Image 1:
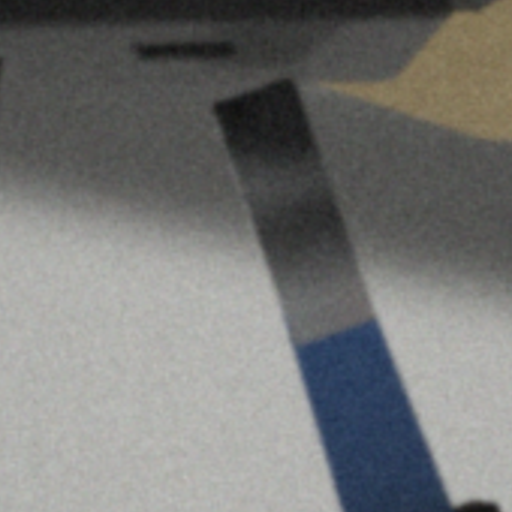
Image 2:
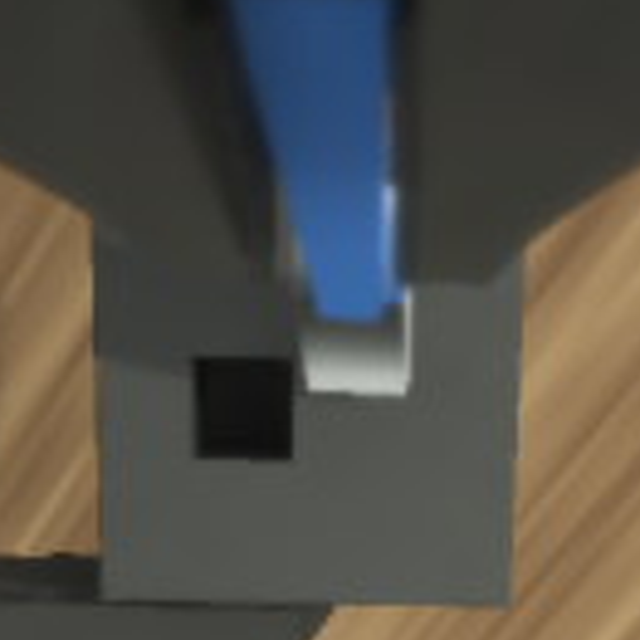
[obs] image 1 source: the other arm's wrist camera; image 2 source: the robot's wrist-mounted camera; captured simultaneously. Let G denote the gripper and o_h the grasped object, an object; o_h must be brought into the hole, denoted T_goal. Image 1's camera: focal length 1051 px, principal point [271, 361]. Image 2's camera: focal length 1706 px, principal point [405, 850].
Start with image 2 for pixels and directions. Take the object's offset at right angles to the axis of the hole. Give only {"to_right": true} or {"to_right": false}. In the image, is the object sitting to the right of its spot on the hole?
{"to_right": true}

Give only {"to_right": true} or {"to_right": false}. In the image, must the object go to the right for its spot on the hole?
{"to_right": false}
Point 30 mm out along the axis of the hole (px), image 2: [217, 447]
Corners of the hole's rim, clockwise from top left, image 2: [191, 355], [293, 358], [292, 461], [192, 459]
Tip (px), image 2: [360, 345]

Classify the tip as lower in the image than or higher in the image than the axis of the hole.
Higher

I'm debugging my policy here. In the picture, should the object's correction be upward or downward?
Downward
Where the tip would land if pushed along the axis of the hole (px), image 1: [250, 66]
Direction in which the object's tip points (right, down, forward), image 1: [-0.33, -0.94, -0.07]

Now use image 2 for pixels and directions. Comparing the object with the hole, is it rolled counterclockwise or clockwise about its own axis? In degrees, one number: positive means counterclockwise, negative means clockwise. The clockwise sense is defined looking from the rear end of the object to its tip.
-2
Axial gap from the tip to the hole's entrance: 2.3 mm
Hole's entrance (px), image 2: [242, 409]
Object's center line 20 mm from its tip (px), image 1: [338, 345]

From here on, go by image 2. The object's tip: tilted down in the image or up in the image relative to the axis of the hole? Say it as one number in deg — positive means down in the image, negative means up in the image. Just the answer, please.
18

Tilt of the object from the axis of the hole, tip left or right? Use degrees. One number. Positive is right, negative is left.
3

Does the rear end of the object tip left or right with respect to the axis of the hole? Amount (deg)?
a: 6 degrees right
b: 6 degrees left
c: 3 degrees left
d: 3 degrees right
c
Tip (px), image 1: [251, 97]
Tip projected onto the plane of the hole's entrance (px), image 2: [359, 344]
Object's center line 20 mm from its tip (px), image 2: [350, 235]
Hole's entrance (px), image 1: [184, 51]
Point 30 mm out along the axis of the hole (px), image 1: [198, 479]
